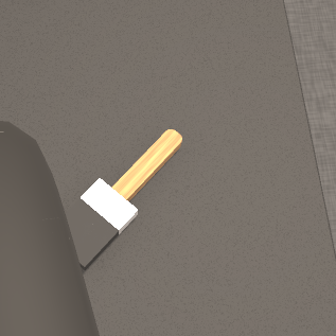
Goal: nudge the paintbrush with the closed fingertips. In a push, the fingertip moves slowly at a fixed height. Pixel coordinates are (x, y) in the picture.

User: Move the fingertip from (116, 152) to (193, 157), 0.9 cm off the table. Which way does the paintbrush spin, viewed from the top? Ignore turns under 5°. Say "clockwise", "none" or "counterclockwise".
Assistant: clockwise
